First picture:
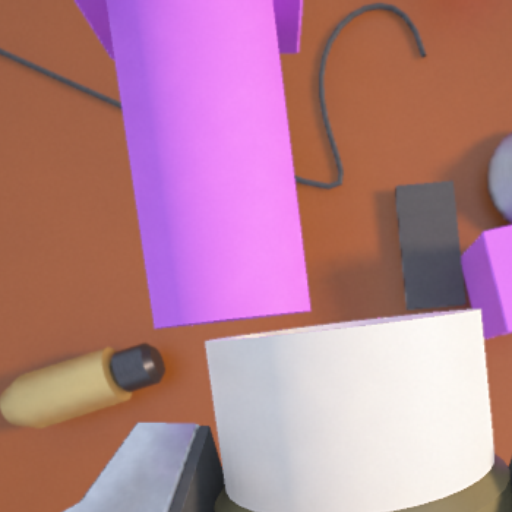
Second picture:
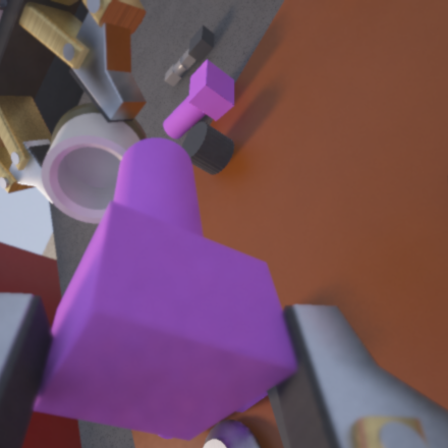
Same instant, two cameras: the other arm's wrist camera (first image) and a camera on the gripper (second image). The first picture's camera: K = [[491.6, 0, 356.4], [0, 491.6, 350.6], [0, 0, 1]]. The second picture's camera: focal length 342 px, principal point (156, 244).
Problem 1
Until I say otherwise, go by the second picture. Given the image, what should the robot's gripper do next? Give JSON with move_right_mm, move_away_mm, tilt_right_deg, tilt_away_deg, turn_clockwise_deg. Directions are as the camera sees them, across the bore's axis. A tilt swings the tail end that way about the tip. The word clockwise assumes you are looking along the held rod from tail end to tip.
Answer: {"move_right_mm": -18.4, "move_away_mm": 8.9, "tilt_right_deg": 0, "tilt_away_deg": 0, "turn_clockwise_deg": 0}
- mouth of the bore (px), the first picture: (343, 324)
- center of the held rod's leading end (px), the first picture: (235, 319)
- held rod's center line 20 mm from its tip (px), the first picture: (216, 178)
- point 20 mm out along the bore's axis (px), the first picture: (323, 152)
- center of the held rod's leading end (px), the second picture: (156, 172)
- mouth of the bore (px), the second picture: (92, 183)
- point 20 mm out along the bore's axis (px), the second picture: (82, 223)
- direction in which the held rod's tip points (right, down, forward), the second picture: [0.00, -0.66, 0.75]
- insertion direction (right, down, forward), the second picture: [0.00, -0.66, 0.75]
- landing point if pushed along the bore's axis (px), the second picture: (156, 168)
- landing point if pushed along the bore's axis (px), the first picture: (237, 335)
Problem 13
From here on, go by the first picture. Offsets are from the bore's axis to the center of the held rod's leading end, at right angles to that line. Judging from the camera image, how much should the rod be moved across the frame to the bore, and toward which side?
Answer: 14 mm toward the right
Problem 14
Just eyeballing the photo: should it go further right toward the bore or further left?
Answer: It should go further right.
